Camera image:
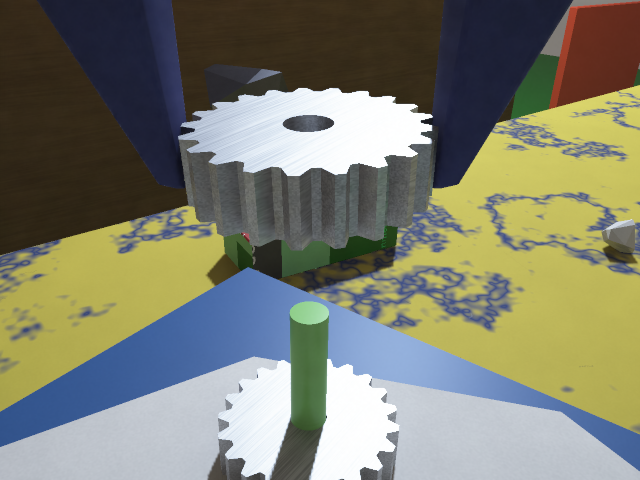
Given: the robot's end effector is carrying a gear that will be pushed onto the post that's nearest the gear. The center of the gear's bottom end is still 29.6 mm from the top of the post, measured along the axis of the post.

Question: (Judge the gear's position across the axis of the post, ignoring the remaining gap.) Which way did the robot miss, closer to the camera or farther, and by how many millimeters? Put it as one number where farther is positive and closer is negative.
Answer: -5 mm

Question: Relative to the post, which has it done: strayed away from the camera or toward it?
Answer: toward

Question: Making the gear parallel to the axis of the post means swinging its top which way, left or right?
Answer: Right

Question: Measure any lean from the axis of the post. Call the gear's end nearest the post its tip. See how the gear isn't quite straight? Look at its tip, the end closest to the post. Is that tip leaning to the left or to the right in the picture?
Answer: Right

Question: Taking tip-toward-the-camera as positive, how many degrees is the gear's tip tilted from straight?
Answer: -3 degrees
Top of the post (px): (309,312)
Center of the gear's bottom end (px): (310,187)
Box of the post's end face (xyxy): [289, 301, 329, 324]
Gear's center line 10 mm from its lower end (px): (308,131)
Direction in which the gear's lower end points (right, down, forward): [0.01, 0.86, 0.51]
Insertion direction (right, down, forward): [-0.02, 0.88, 0.47]
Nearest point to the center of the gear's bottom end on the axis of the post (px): (310,177)
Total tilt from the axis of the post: 3°
